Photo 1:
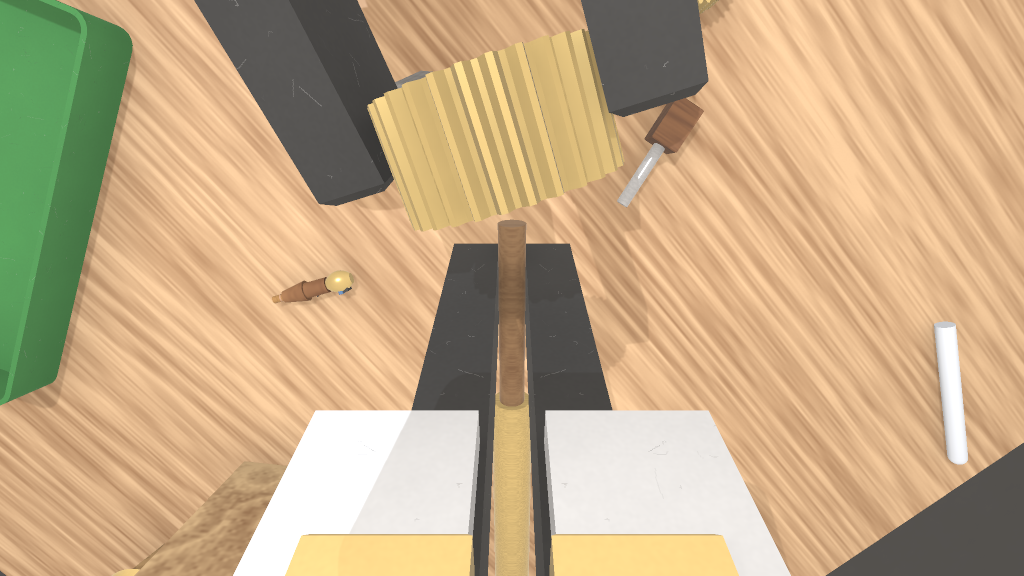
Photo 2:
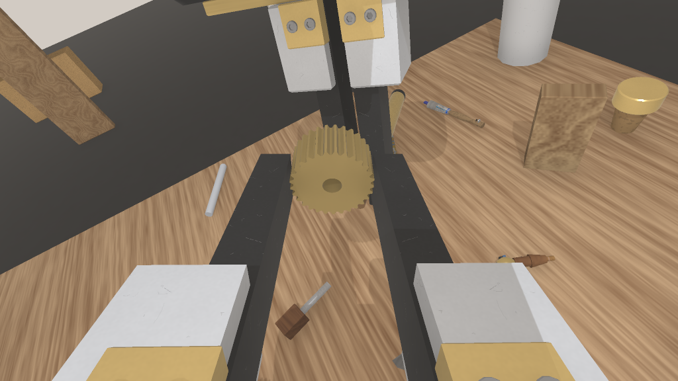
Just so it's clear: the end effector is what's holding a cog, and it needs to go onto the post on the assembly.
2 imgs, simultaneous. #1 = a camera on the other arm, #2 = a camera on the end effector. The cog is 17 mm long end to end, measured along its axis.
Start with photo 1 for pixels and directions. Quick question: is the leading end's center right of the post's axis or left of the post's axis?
right
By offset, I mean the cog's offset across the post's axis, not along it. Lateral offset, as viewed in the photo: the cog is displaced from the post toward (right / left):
Right
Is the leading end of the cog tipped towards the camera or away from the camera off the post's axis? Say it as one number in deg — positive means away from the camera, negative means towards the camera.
-5
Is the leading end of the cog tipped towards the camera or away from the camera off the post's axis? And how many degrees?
5° towards
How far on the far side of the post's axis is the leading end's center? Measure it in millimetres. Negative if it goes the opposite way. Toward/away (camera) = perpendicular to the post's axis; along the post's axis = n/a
-41.8
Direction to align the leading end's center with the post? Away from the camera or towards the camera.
away
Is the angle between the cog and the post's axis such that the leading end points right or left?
right
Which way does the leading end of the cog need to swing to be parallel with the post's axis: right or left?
left
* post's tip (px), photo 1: (512, 223)
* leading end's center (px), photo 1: (516, 192)
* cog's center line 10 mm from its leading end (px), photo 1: (495, 126)
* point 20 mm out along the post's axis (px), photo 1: (512, 137)
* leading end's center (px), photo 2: (332, 157)
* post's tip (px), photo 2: (358, 204)
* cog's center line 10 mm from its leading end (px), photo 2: (332, 173)
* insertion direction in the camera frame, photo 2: [0.29, -0.65, 0.70]
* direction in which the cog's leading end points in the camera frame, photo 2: [-0.02, -0.69, 0.72]
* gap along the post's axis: 16.1 mm
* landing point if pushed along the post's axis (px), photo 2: (342, 137)
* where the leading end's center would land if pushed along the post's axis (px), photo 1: (516, 291)
